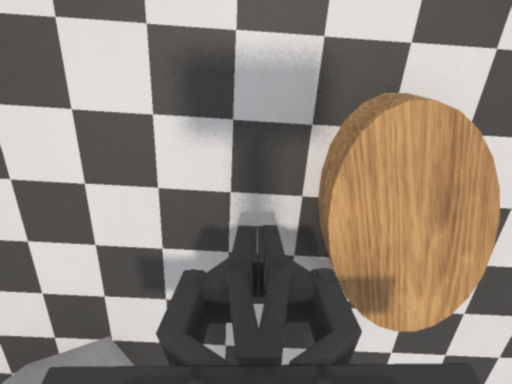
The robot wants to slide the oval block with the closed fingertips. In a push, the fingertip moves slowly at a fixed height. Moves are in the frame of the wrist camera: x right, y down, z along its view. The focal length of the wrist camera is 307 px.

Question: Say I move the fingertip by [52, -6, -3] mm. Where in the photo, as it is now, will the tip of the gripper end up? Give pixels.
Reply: [379, 231]

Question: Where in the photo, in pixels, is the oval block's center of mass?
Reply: [401, 222]

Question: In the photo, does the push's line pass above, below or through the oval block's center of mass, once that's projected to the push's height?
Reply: Through it

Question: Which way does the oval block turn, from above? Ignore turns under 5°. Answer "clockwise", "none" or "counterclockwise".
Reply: none
